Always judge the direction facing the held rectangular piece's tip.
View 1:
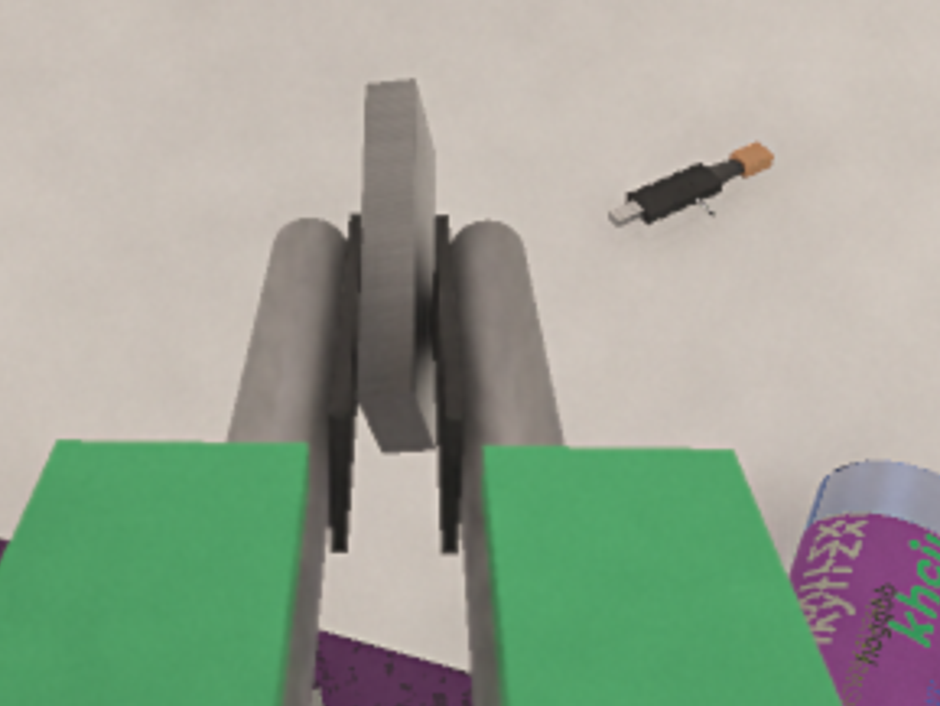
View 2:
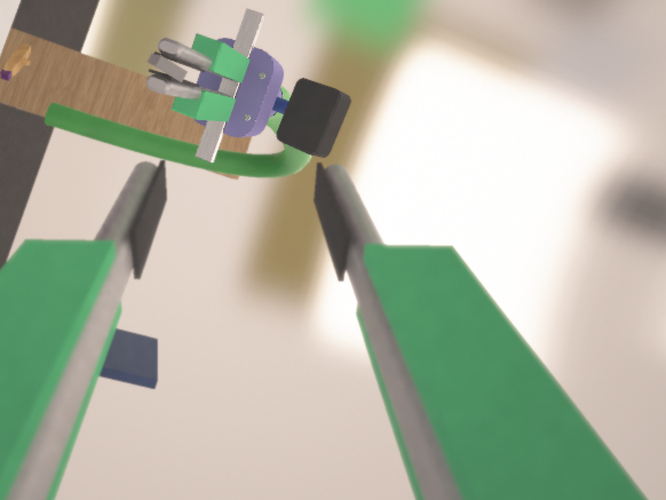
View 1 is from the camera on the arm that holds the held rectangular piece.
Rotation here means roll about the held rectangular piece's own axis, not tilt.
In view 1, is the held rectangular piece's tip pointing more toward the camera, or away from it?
Away

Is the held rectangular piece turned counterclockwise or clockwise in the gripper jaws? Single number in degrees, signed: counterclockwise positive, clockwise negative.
-11.0

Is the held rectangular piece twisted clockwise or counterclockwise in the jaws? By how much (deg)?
Clockwise, 11.0°
